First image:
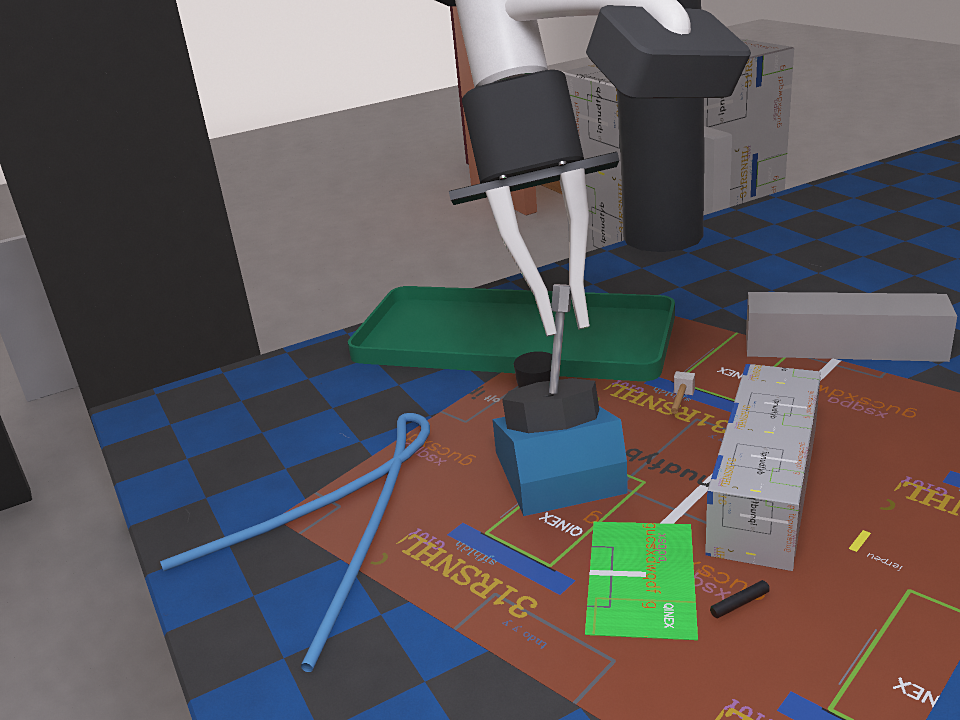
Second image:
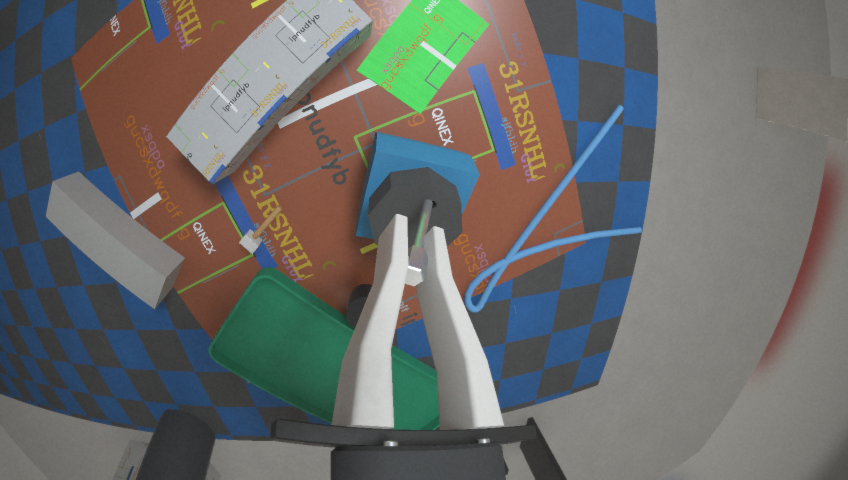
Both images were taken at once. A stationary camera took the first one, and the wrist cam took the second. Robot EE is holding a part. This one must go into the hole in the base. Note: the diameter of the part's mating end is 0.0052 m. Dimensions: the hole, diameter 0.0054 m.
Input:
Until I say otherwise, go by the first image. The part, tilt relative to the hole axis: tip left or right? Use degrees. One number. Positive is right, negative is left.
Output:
-14

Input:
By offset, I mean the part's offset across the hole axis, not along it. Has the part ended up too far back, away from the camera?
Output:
No

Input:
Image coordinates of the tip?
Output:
(553, 392)

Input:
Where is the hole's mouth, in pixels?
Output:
(548, 395)

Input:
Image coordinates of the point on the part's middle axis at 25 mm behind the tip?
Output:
(557, 350)

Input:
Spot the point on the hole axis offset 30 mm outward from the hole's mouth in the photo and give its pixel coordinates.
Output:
(540, 345)

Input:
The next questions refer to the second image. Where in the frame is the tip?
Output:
(427, 203)

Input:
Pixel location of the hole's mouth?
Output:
(431, 205)

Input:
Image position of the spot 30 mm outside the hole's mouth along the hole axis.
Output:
(437, 240)

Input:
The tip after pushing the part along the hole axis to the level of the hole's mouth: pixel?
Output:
(427, 201)

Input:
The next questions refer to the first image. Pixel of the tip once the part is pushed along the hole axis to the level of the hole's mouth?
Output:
(553, 395)

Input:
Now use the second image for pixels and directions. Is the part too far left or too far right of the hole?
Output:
left

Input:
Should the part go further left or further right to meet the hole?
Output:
right
